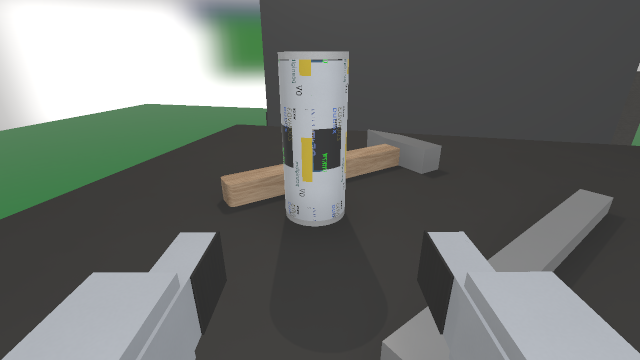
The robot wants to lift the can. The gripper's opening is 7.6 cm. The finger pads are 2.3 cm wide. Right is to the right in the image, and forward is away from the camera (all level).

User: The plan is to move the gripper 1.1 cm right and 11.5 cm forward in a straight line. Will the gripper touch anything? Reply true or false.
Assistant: false
